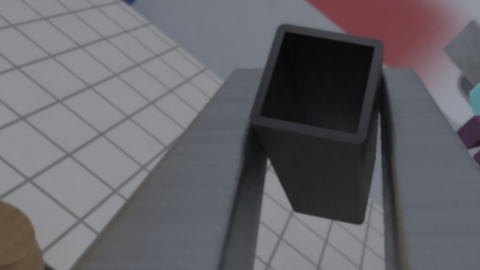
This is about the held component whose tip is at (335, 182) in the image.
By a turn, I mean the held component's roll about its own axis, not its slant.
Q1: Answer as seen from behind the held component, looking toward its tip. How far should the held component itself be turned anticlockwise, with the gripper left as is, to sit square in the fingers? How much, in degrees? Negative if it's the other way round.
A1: 11
